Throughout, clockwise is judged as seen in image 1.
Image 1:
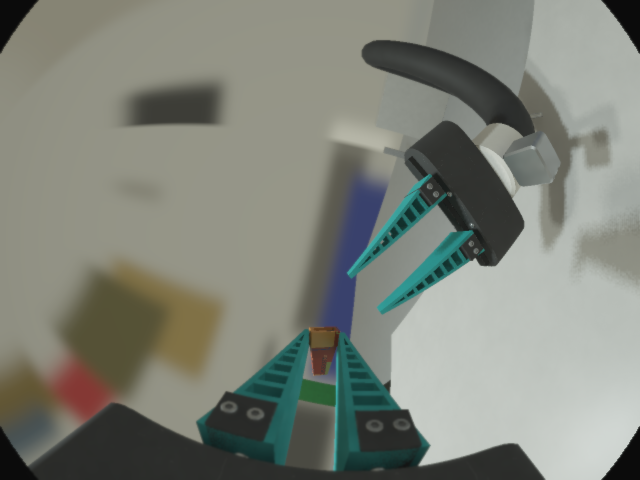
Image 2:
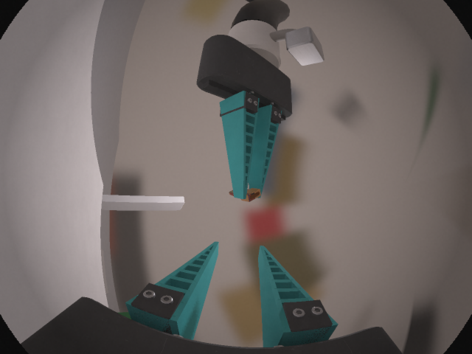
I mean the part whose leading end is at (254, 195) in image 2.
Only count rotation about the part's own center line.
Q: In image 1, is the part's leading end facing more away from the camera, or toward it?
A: Toward
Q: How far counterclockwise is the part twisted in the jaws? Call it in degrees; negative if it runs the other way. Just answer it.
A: 18
